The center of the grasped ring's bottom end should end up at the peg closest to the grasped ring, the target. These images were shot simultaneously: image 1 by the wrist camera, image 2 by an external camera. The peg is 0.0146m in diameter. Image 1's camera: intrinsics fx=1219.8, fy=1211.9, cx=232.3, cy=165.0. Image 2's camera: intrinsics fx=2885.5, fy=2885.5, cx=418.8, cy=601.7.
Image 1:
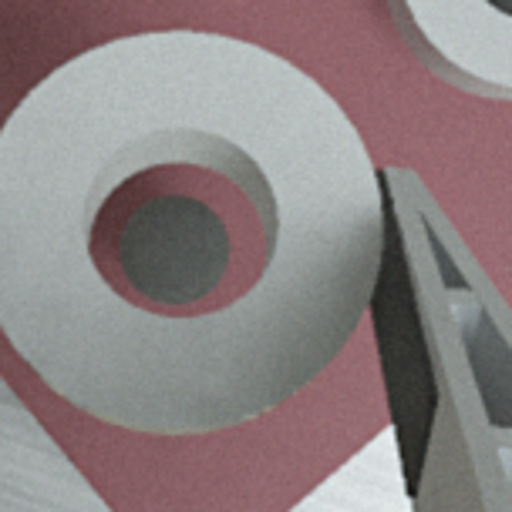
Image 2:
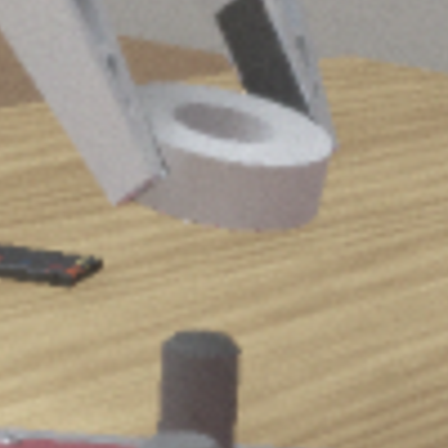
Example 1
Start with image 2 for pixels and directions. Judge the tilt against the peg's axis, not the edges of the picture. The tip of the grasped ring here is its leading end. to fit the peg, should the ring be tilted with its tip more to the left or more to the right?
right
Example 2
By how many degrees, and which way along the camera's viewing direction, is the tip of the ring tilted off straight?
8° away from the camera
